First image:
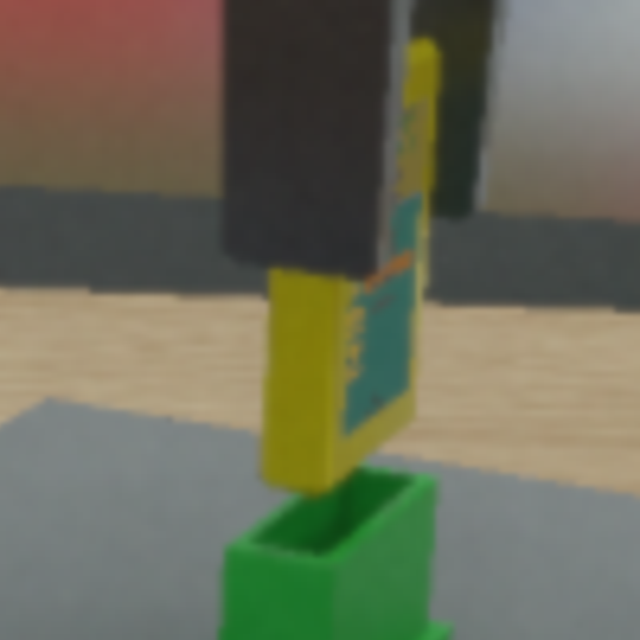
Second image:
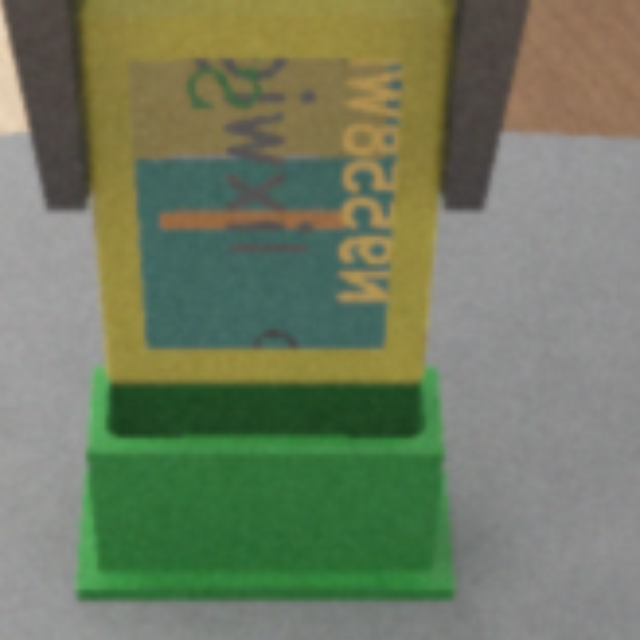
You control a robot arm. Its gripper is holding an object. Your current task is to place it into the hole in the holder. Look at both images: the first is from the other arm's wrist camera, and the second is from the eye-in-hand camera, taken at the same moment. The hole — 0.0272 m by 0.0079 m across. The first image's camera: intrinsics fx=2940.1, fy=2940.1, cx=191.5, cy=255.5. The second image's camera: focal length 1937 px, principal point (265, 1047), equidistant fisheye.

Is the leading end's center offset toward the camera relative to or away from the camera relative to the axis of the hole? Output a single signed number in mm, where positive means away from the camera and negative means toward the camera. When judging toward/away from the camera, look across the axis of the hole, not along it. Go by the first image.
0
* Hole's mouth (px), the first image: (335, 508)
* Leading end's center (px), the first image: (338, 458)
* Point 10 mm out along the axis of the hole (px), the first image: (341, 408)
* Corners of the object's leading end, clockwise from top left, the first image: (270, 489), (357, 423), (402, 430), (318, 497)
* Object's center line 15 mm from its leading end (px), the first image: (347, 307)
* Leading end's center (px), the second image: (265, 363)
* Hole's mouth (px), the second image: (265, 404)
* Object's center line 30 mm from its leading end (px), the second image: (265, 77)
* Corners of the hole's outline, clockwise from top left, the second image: (109, 374), (421, 374), (426, 438), (104, 438)
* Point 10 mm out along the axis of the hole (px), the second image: (265, 320)
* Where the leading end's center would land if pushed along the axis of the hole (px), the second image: (265, 404)
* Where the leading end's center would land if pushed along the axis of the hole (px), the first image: (335, 508)
